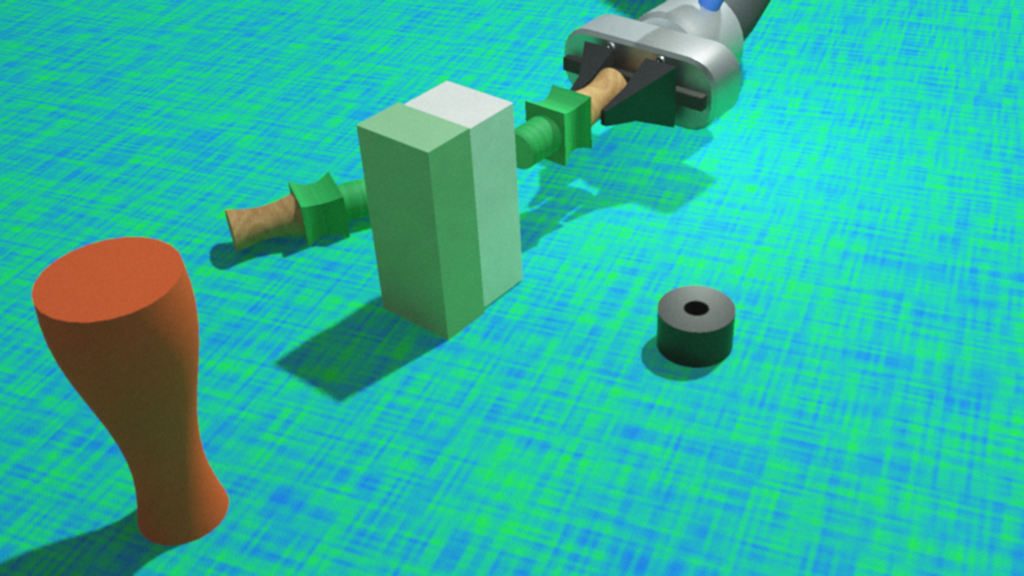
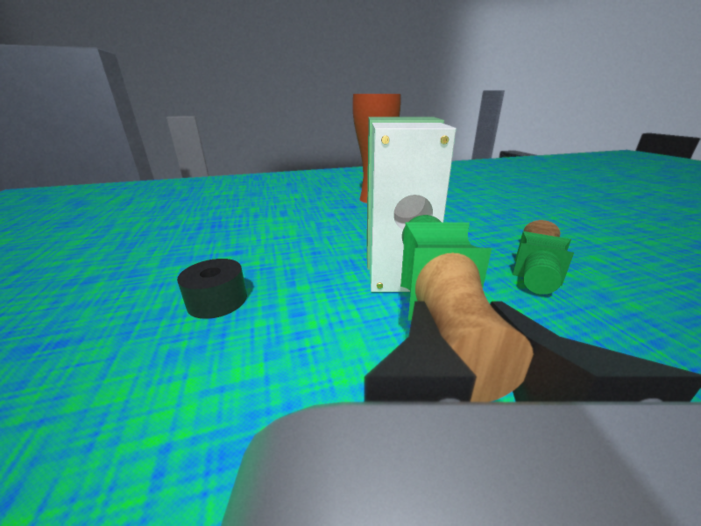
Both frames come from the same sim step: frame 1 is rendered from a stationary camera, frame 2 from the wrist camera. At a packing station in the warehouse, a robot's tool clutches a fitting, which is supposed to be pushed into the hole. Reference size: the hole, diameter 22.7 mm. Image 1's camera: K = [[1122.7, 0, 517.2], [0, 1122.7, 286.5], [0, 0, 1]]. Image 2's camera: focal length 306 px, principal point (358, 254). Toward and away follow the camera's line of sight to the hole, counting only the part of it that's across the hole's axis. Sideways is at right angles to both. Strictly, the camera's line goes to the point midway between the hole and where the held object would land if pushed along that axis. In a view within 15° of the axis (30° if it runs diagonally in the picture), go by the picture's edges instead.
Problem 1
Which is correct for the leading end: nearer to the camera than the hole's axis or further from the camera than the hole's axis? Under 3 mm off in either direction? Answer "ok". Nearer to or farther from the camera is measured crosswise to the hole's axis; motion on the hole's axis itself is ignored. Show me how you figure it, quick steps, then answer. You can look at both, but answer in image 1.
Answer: Image 1: leading end at (517, 151), hole at (482, 173)
Image 2: leading end at (422, 234), hole at (413, 213)
Let g be the gap along the axis, d the offset away from image 1's camera, and s the offset downward in image 1
s ≈ 0.1 mm
In image 1 it looks 21.5 mm out along the axis: 0.78 g - 0.63 d = 21.5
In image 2 it looks 11.2 mm out along the axis: 0.38 g + 0.86 d + 0.35 s = 11.2
Solving: g = 28.0 mm, d = 0.6 mm
=> ok

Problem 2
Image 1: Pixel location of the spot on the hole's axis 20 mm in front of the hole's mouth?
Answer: (507, 157)

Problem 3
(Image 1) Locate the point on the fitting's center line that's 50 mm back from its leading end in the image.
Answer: (575, 114)

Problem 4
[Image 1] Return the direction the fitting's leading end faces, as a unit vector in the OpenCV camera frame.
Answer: [-0.63, 0.48, -0.61]

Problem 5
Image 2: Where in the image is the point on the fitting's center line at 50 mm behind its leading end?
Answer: (449, 291)

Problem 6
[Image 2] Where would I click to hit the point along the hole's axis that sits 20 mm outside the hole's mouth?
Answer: (419, 227)

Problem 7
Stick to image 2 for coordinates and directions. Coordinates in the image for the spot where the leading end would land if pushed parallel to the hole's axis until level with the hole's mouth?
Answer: (413, 214)

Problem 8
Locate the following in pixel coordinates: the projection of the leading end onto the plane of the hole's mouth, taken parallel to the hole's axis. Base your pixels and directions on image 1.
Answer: (481, 174)
